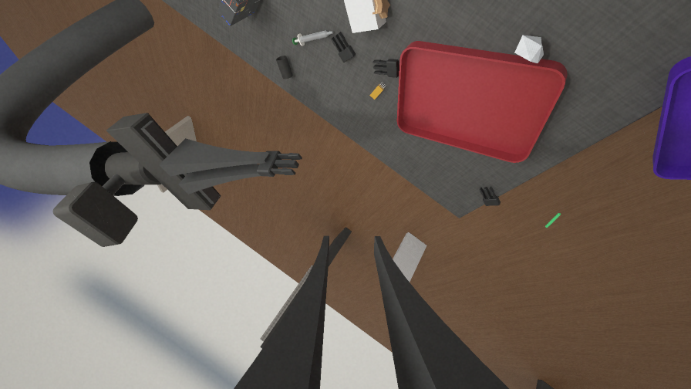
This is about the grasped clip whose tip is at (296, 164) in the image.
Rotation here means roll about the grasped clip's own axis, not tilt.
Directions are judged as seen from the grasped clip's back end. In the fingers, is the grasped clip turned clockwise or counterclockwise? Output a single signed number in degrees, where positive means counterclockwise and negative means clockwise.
-12
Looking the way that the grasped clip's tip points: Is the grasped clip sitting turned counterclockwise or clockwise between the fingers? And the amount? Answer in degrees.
Clockwise, 12 degrees
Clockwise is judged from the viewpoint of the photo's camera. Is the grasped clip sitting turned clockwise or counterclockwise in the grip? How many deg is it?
Counterclockwise, 12 degrees
